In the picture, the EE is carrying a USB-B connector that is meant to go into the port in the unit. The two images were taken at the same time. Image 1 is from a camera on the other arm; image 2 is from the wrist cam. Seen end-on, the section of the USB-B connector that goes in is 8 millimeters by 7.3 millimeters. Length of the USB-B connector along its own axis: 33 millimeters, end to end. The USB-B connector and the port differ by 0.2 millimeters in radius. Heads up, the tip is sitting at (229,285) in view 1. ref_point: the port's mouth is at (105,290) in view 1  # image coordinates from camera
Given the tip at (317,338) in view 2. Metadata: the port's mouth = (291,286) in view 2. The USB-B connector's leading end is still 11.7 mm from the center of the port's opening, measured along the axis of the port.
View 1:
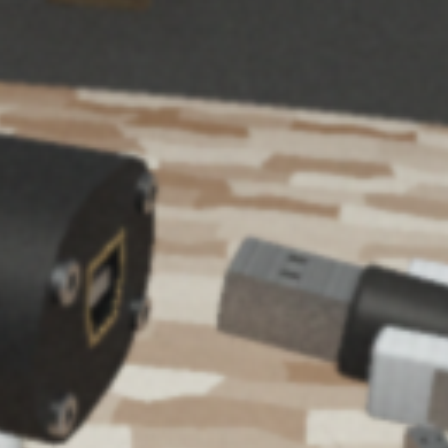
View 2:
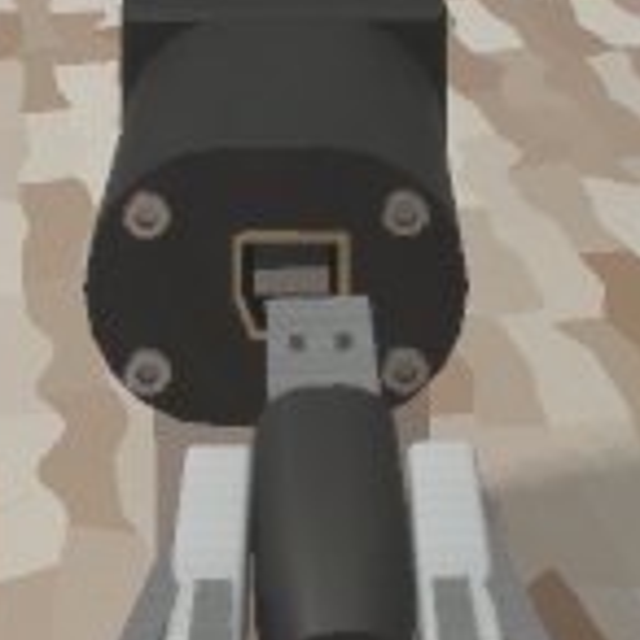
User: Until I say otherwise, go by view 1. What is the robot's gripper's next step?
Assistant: Tilt the USB-B connector's rear end 4° toward the top of the picture and 5° to the near side, pivoting on its tip. Move the USB-B connector 3 mm toward the bottom of the picture and 1 mm to the near side. Then slide it straight in.
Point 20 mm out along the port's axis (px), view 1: (306,331)
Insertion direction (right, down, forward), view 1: [-0.97, -0.21, 0.14]
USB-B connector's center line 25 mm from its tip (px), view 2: (334,587)
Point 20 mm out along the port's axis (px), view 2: (287,426)
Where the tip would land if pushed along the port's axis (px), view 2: (317,263)
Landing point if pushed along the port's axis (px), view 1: (113,262)
